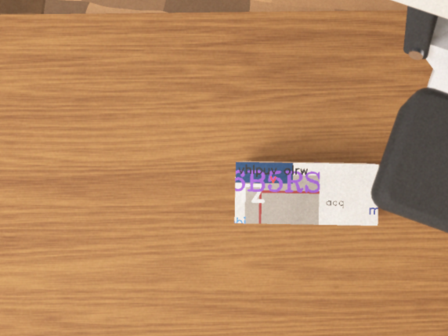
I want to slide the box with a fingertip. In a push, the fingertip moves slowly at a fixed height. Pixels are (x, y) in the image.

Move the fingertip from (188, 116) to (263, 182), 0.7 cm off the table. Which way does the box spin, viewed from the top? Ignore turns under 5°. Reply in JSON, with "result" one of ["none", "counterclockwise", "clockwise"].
{"result": "counterclockwise"}
